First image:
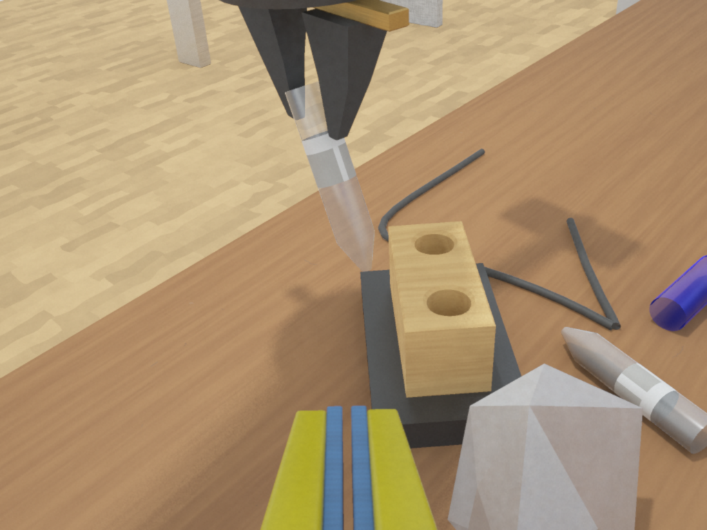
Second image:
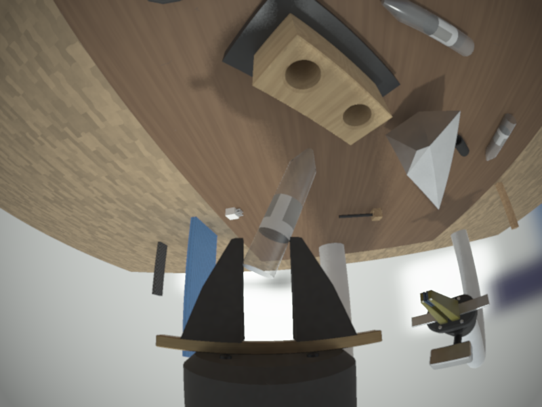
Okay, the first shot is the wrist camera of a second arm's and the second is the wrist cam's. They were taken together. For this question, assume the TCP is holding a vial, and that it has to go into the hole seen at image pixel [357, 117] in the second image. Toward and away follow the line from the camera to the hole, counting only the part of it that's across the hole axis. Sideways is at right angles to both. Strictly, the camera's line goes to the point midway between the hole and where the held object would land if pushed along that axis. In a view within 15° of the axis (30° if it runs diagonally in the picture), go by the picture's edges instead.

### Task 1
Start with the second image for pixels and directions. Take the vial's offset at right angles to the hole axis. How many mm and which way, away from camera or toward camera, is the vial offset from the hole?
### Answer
8 mm away from the camera.

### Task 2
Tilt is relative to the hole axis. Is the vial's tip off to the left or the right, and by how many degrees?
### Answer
The right, 22°

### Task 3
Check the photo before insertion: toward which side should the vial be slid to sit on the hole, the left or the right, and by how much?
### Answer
The right, 35 mm

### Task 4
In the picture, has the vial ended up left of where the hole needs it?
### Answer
Yes
